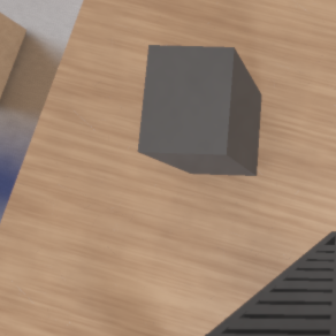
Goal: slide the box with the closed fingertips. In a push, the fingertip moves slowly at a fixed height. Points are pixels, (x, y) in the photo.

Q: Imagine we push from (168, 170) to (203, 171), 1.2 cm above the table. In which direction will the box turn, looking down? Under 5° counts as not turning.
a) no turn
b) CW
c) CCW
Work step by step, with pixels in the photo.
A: In the photo, it goes mostly right.
The center of mass is at (209, 118). Projected to the push's height, it's at (222, 130).
The push's line passes below the center of mass.
Pushing right, below the center of mass, turns it counterclockwise.
Answer: c
